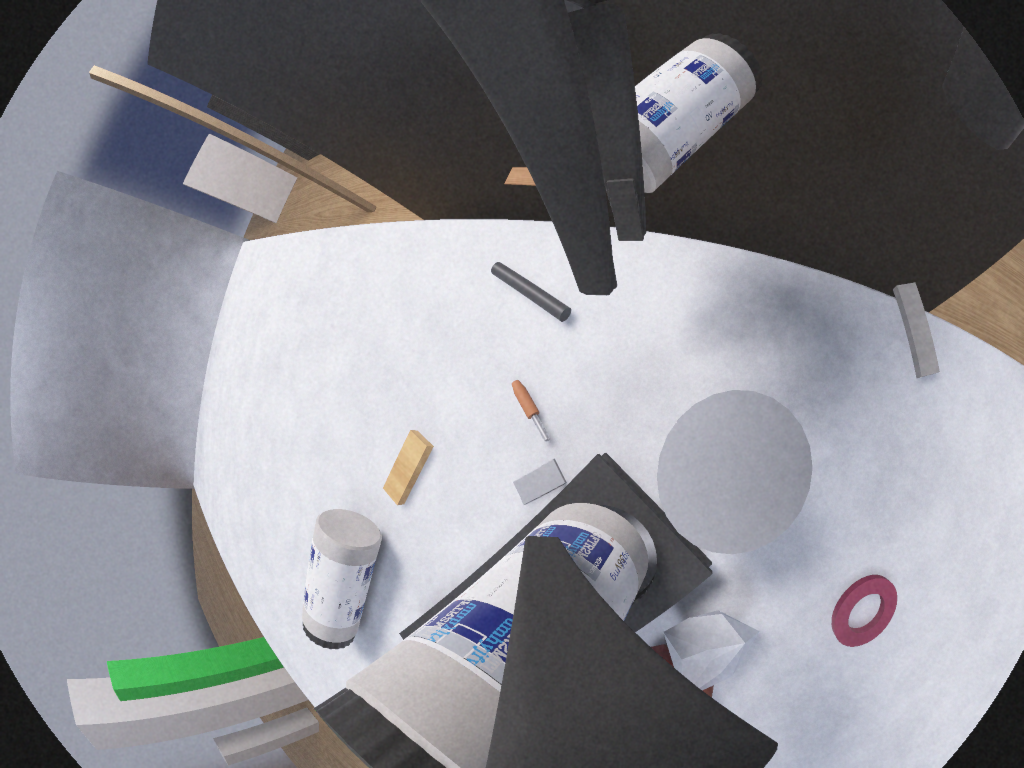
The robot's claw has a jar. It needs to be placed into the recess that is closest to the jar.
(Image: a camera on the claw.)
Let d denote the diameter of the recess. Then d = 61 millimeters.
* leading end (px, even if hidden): (592, 551)
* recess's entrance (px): (598, 561)
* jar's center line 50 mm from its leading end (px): (542, 618)
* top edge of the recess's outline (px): (599, 504)
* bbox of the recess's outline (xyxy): [544, 505, 656, 612]
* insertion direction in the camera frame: [0.49, 0.14, 0.86]
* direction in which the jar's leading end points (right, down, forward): [0.55, -0.18, 0.82]
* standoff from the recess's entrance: 8.7 mm
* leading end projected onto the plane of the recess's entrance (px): (597, 547)
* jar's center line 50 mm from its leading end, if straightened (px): (552, 589)
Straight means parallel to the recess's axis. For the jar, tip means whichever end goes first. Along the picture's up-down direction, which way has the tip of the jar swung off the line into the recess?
Upward
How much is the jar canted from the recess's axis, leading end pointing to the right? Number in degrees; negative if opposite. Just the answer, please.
6
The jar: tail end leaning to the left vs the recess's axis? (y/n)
yes
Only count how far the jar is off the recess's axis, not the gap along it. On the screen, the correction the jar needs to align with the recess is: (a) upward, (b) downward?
(b) downward
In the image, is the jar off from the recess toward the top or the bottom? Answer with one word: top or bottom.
top
